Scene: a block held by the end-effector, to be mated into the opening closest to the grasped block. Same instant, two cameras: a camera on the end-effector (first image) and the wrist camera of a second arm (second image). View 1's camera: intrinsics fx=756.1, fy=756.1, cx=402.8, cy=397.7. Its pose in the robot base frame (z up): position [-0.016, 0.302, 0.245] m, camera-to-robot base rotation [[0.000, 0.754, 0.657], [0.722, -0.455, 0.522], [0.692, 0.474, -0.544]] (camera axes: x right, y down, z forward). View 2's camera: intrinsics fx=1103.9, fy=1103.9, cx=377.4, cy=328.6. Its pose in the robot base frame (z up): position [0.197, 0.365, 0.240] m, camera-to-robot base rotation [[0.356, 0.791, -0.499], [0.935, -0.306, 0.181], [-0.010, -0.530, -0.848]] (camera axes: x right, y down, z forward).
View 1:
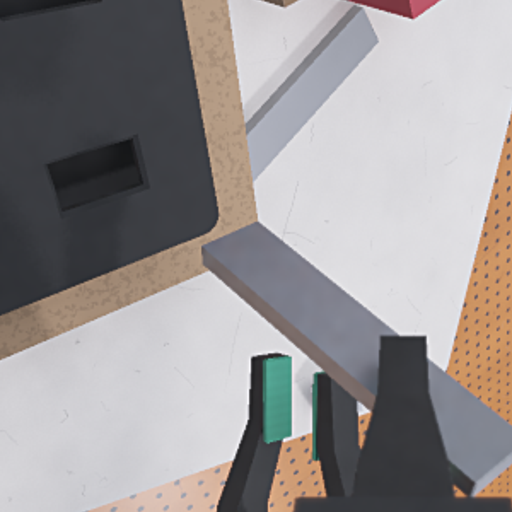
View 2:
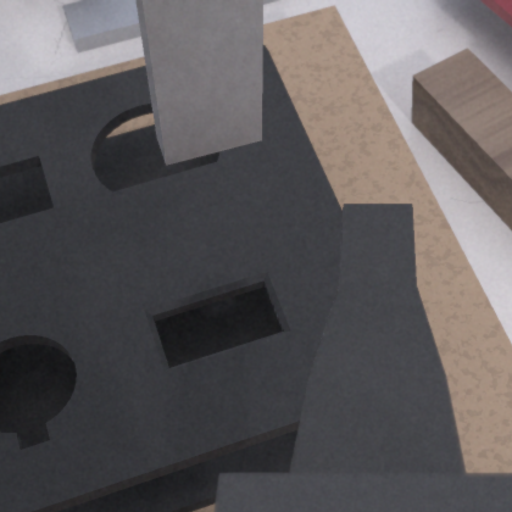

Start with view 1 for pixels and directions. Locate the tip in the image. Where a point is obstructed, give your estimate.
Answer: (229, 241)
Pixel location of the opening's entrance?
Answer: (99, 176)
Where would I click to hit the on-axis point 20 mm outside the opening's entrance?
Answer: (137, 201)
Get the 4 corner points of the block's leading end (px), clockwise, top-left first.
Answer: (200, 244), (256, 219), (256, 238), (201, 263)
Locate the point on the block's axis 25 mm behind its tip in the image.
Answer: (299, 300)
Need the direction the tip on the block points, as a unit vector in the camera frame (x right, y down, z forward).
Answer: [-0.71, -0.60, 0.37]
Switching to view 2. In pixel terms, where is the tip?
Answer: (209, 140)
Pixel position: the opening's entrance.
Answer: (217, 320)
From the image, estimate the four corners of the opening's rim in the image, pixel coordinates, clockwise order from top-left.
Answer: (151, 312), (263, 277), (283, 328), (168, 365)
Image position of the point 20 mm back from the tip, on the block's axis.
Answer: (204, 68)
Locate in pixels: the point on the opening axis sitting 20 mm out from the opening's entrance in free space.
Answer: (202, 263)
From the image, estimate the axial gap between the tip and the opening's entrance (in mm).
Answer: 52.4
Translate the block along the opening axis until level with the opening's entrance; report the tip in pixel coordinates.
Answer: (245, 313)
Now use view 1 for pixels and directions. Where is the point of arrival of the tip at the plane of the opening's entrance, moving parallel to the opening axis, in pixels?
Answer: (120, 171)
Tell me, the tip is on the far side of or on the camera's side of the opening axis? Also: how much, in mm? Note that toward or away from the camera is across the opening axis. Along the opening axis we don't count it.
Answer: 4.3 mm to the far side
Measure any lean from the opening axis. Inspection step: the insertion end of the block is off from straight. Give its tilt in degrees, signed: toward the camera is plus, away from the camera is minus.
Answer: 11°
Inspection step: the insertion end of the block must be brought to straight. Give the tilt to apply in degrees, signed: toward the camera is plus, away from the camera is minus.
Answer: -11°
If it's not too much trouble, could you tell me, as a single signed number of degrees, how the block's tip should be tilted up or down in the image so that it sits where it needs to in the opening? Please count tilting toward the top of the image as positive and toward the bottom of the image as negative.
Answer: -6°
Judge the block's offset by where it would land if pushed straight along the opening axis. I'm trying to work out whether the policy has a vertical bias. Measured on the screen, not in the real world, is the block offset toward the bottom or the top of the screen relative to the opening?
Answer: Top
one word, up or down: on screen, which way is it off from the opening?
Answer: up
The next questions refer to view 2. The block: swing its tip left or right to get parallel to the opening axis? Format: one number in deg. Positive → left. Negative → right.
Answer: -4
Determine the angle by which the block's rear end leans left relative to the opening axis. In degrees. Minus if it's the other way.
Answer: -4
